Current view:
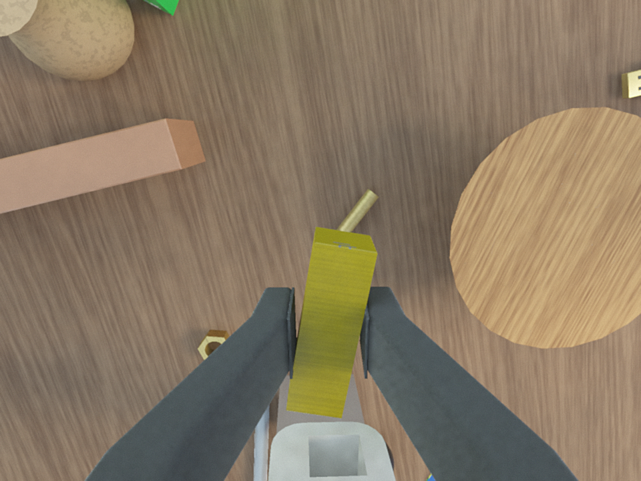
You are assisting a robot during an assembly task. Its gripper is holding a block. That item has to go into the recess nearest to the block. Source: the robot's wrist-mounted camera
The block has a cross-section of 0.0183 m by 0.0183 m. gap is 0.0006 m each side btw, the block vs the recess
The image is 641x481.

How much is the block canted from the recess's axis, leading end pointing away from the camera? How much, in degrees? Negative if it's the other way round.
+1
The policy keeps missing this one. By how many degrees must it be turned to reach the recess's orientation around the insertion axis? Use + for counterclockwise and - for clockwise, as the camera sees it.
3°
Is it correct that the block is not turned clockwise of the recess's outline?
No
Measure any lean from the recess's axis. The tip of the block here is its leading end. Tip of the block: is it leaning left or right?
Left.
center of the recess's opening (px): (336, 454)
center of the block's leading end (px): (314, 397)
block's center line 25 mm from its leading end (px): (326, 332)
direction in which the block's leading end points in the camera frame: [-0.17, 0.95, 0.28]
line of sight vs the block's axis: 53 degrees
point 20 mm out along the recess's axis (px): (337, 406)
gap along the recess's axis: 23 mm
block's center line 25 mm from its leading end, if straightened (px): (315, 330)
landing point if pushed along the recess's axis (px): (313, 453)
